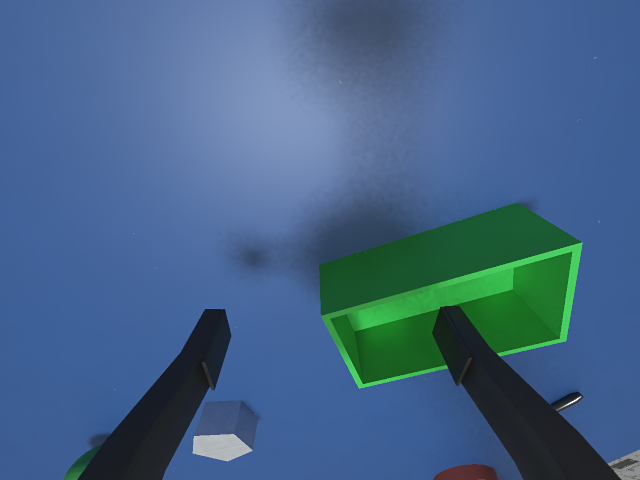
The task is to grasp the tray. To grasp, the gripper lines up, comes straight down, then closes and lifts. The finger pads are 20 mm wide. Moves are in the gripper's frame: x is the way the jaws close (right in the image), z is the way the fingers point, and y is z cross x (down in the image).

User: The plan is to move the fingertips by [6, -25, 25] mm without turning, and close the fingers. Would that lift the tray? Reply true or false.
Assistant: false
